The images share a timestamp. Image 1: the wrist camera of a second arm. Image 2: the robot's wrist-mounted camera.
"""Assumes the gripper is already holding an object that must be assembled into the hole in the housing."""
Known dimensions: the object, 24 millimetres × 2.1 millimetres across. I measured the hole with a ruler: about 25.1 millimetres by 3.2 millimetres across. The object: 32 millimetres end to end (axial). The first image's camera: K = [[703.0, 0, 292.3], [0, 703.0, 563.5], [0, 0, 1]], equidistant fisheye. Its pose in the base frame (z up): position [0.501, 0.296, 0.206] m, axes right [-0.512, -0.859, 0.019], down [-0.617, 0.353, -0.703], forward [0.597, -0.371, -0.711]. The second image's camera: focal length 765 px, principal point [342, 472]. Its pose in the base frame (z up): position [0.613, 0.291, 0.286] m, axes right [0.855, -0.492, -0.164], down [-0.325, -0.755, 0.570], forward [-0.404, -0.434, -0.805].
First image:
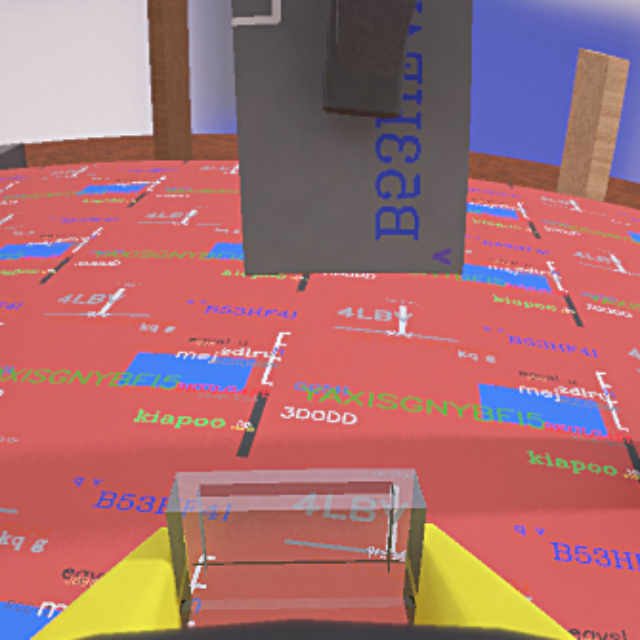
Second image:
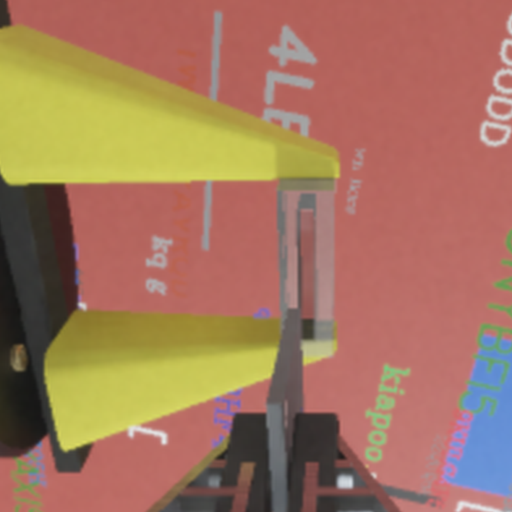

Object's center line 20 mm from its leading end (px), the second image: [286, 439]
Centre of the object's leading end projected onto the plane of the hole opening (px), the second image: [304, 313]
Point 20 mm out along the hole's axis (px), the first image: [293, 338]
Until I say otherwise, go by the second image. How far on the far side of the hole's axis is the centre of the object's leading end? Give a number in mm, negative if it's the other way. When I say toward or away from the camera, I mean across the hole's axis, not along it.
6.8
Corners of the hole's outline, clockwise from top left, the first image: [199, 484], [392, 481], [395, 493], [196, 497]
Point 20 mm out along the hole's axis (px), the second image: [300, 319]
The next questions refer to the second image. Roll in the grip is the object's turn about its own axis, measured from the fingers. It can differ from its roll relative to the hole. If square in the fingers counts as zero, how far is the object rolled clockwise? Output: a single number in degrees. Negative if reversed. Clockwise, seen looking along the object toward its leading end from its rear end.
0
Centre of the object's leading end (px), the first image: [354, 271]
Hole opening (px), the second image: [306, 278]
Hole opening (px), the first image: [295, 488]
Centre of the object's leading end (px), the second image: [296, 377]
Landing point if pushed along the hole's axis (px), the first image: [349, 489]
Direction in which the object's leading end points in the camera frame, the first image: [0.03, 0.80, 0.61]
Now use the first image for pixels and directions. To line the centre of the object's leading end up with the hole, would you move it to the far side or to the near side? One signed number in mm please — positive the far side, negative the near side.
0.1
